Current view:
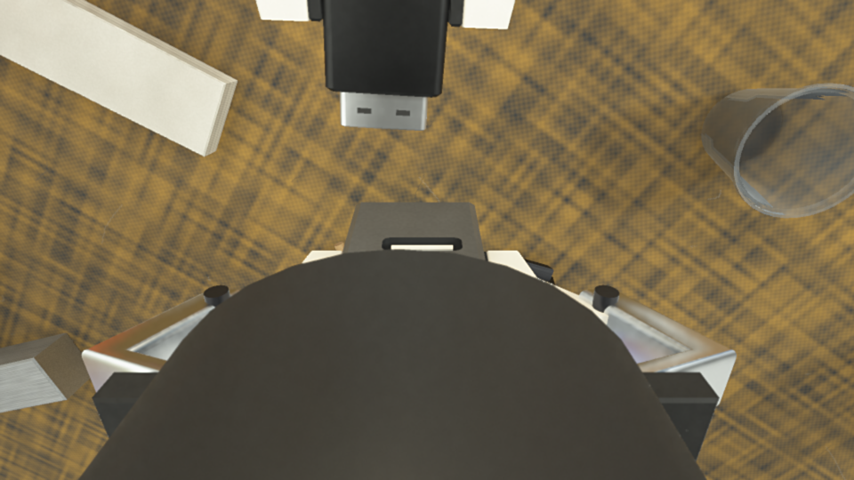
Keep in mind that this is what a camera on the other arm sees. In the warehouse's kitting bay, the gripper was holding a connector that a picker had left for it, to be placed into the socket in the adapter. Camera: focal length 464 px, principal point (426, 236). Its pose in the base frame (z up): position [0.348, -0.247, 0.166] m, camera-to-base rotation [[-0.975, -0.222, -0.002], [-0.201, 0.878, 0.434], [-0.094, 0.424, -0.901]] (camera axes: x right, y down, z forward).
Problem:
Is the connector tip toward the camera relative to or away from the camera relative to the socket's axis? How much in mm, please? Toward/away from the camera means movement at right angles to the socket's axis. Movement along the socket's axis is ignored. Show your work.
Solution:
Tip at (383, 125), socket at (422, 243)
Gap along the axis ≈ 24.0 mm
Pushed straight in, it lands at (388, 233)
Its miss has a component of 11.0 px away from the camera
Scale that way ≈ 2.39 px/mm
Offset = 11.0 / 2.39 = 4.6 mm
=> 4.6 mm away
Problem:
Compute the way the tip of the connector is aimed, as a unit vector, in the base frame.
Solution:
[-0.13, 0.99, -0.06]
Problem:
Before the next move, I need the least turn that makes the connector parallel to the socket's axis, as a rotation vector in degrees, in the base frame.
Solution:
[-2, 0, 4]
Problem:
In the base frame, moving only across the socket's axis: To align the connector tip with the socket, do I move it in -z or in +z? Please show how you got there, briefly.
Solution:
Move right ≈ 7.0 mm, along [-0.97, -0.20, -0.15]
Move away from the camera ≈ -4.6 mm, along [0.16, -0.06, -0.98]
z: 7.0 × -0.15 + -4.6 × -0.98 = 3.5 mm
=> +z
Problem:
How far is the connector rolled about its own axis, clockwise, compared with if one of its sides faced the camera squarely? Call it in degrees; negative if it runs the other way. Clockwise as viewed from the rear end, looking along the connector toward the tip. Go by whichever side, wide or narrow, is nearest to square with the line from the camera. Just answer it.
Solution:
+1
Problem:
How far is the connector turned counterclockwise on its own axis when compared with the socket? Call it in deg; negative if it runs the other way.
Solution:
+3
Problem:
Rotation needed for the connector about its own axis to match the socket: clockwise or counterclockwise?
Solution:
Clockwise
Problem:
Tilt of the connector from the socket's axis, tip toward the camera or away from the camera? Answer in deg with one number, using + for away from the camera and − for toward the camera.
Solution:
-1
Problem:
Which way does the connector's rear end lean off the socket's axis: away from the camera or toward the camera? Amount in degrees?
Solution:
1° away
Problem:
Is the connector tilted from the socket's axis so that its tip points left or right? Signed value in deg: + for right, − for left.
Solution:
-4
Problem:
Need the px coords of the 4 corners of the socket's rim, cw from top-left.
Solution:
(382, 237), (461, 237), (463, 250), (380, 250)
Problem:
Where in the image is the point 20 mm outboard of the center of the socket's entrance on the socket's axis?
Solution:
(421, 153)
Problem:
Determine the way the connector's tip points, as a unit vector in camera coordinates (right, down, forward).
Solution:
[-0.07, 0.87, 0.49]
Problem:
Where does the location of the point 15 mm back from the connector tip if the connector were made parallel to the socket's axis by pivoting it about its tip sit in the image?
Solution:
(379, 41)
